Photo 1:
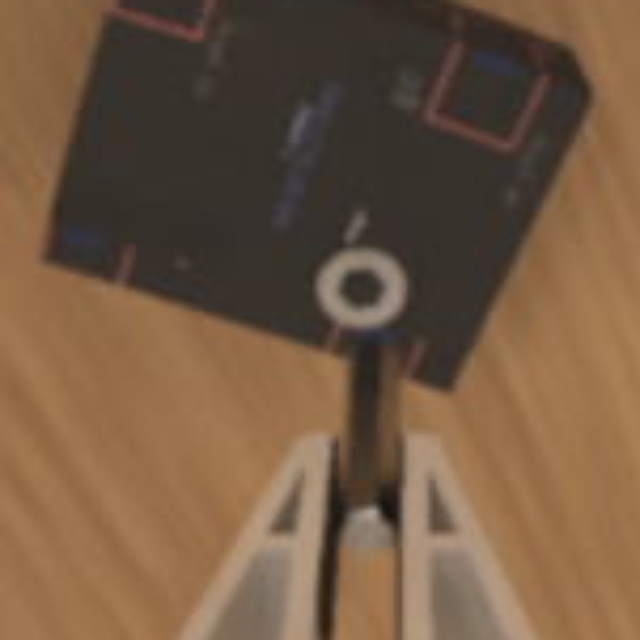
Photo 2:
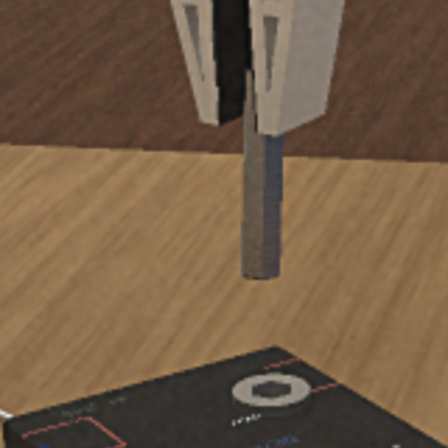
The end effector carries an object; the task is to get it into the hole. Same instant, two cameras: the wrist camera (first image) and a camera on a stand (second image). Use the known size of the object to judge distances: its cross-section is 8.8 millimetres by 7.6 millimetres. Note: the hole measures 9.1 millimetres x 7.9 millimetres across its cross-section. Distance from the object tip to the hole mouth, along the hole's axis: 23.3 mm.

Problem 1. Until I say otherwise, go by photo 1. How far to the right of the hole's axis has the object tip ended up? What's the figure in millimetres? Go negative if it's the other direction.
2.6
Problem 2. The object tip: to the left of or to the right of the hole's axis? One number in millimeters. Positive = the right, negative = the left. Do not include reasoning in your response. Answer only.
2.6
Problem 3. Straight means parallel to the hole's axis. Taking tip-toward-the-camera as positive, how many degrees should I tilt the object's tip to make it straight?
-5 degrees
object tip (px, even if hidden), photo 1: (373, 356)
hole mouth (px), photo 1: (361, 289)
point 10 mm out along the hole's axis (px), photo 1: (359, 314)
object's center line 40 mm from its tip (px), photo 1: (367, 525)
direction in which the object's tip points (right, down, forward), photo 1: [0.00, -0.66, 0.75]
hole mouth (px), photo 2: (271, 389)
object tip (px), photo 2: (260, 274)
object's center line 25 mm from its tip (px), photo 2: (263, 150)
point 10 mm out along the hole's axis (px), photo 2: (270, 342)
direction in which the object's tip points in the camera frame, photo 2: [-0.03, 0.99, 0.11]
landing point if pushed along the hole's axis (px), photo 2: (263, 385)
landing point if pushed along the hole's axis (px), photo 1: (376, 292)
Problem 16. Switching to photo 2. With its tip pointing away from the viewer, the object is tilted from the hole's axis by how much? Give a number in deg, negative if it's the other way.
-4
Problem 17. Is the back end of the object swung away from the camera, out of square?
Yes
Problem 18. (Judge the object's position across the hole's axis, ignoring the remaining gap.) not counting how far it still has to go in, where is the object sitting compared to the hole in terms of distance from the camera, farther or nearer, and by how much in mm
farther, 2.1 mm
